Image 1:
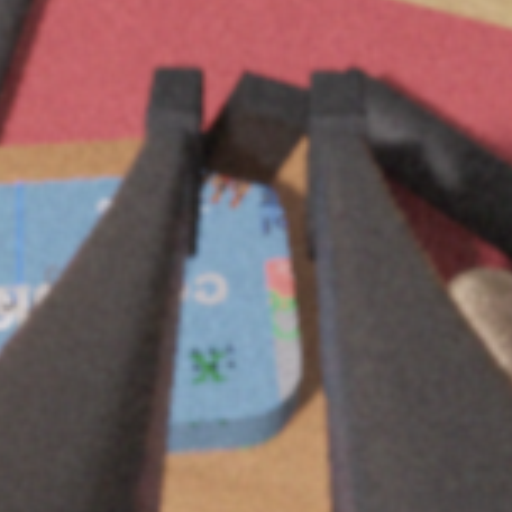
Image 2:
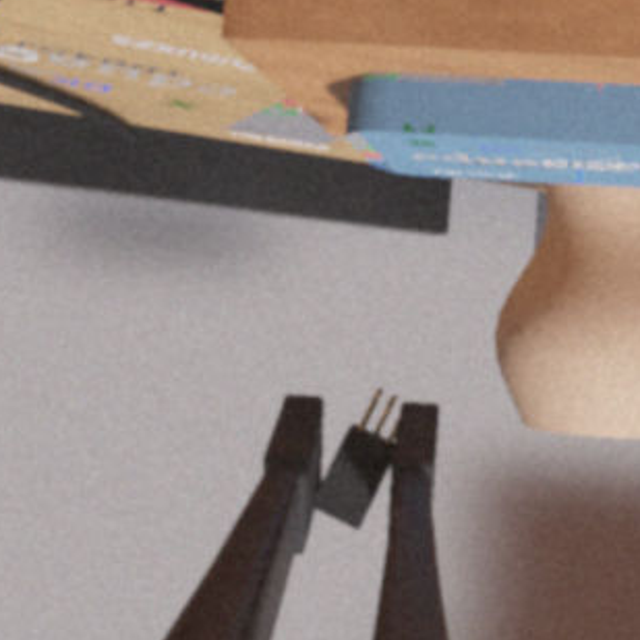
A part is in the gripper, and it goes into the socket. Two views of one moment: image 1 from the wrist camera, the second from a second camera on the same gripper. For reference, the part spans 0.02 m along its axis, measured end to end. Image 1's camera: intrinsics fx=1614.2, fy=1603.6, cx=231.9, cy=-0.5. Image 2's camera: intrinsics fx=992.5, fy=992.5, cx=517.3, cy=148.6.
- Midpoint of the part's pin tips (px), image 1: (214, 192)
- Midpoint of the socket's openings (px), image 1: (214, 357)
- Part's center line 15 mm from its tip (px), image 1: (260, 123)
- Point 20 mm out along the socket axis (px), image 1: (213, 283)
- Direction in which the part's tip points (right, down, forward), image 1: [-0.37, 0.63, 0.68]
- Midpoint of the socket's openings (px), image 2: (417, 144)
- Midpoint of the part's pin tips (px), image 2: (394, 396)
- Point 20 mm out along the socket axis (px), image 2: (407, 261)
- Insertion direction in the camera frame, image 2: [0.07, -0.98, 0.19]
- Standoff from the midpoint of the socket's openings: 42.1 mm
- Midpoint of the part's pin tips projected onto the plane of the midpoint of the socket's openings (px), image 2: (416, 144)
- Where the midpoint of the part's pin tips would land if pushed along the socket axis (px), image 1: (215, 360)

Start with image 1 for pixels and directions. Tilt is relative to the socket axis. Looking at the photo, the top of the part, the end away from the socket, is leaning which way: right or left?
right

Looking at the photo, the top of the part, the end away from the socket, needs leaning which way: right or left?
left

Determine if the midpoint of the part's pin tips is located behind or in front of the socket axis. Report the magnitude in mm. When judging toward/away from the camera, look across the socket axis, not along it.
0.6 mm in front

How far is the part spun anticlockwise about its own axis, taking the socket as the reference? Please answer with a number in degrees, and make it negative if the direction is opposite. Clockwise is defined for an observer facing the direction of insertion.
-6
